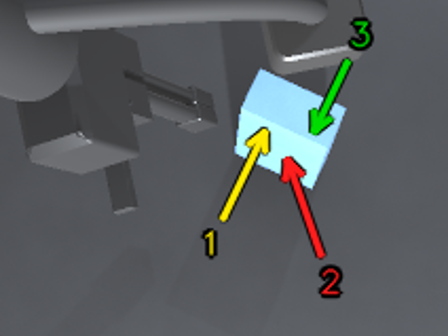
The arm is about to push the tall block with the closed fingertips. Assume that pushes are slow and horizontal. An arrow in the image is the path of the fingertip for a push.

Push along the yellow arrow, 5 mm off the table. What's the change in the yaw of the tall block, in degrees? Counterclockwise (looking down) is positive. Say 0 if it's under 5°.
-47
